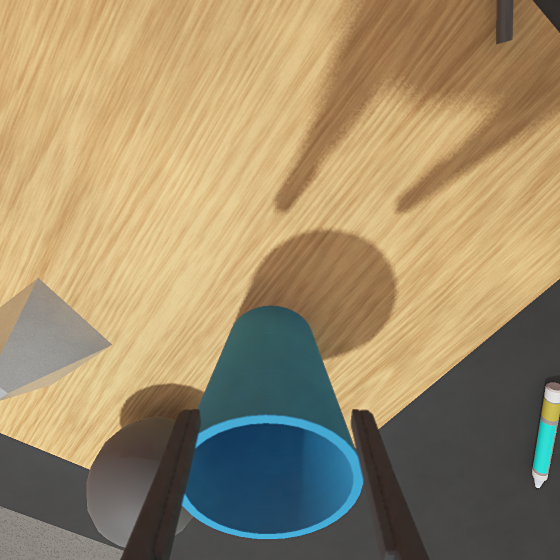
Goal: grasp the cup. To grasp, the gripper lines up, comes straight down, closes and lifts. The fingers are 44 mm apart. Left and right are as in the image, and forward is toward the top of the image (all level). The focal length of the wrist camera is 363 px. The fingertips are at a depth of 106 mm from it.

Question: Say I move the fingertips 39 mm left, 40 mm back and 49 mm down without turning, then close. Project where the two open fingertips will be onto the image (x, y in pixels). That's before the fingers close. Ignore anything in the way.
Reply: (145, 396) and (240, 396)

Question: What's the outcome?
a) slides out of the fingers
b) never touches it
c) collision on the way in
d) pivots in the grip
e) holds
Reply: e

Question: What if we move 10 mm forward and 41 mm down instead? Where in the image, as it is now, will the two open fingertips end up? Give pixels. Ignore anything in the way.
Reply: (218, 311) and (333, 311)

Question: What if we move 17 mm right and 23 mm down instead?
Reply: (262, 364) and (388, 364)

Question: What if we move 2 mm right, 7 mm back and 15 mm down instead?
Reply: (217, 394) and (347, 394)

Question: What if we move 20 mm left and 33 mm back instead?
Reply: (149, 487) and (281, 487)
